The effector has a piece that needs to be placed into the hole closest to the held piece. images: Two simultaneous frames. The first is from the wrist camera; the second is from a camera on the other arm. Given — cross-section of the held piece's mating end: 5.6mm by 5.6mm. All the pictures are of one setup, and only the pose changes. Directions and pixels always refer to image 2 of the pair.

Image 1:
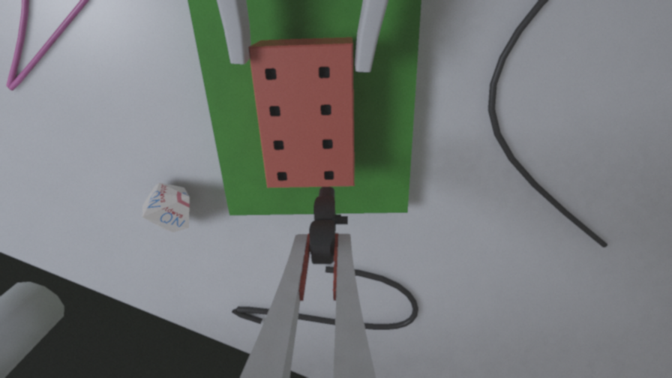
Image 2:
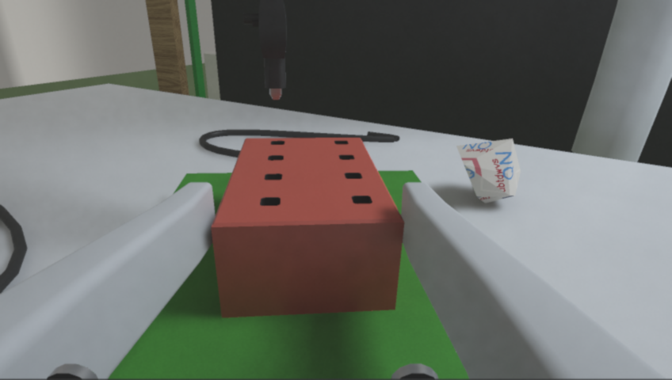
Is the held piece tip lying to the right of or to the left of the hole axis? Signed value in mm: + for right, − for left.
0.0
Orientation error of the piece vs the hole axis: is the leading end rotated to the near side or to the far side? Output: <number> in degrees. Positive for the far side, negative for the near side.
0
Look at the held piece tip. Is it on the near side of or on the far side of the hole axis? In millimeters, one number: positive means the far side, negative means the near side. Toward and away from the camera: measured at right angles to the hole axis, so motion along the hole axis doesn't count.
0.0
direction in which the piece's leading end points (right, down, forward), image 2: [-0.02, 0.91, 0.41]

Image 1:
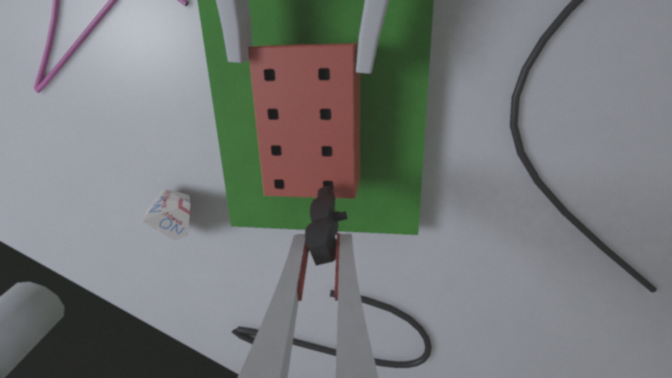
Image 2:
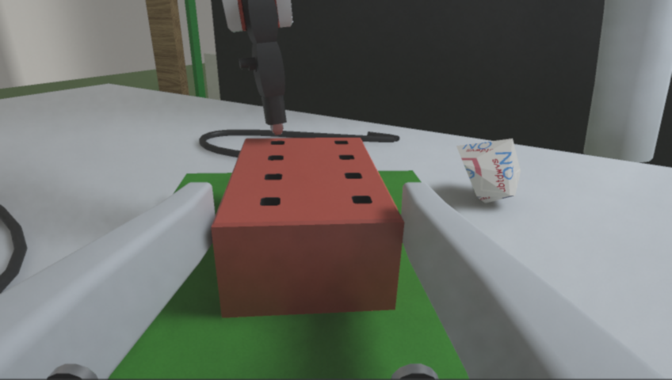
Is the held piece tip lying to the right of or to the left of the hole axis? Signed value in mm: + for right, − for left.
0.2
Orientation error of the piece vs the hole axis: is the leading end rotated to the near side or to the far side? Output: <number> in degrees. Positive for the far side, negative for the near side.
-6
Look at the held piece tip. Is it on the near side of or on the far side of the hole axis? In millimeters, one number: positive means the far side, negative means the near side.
1.7
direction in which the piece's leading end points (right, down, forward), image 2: [0.10, 0.94, 0.33]

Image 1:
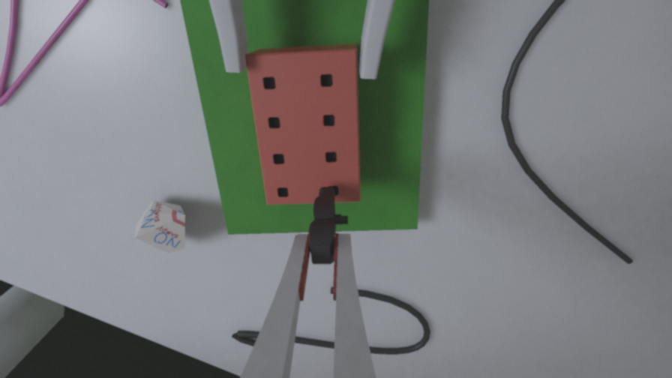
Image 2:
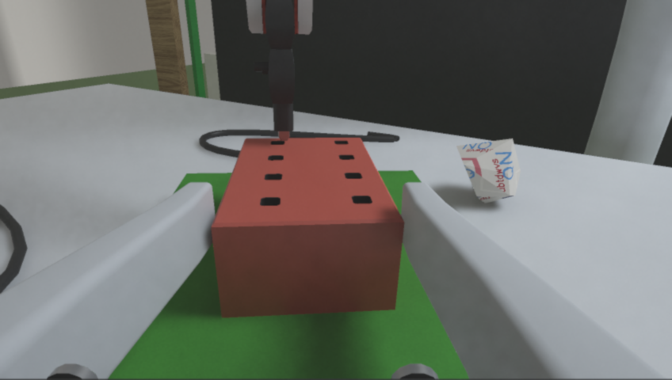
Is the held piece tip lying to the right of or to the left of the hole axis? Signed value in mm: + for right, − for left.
3.2
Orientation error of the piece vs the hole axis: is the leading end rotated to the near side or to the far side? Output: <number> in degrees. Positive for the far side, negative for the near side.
-2
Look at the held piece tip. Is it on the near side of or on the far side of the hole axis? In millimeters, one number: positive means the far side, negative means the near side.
-1.2
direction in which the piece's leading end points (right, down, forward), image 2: [-0.02, 0.93, 0.37]

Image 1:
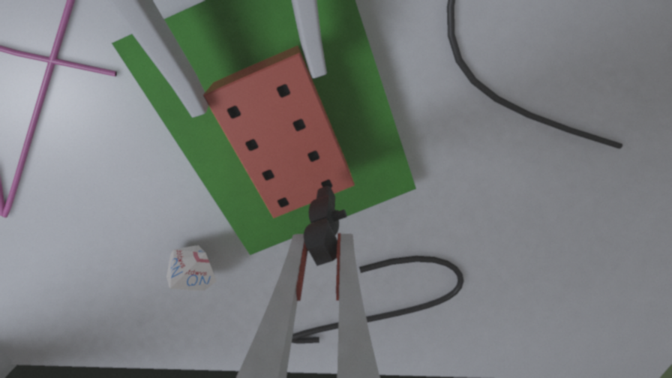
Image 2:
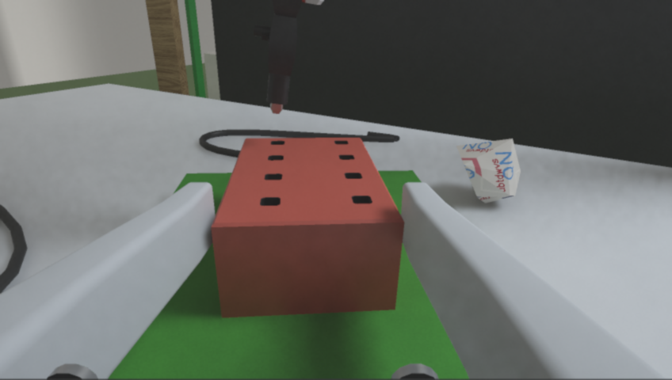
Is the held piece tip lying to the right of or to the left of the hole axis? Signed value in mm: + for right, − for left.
-0.3
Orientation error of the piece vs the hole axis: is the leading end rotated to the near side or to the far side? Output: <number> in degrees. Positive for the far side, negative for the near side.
3
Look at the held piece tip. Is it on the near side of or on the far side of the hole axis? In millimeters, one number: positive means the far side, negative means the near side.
-4.3
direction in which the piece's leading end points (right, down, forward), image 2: [-0.16, 0.88, 0.44]
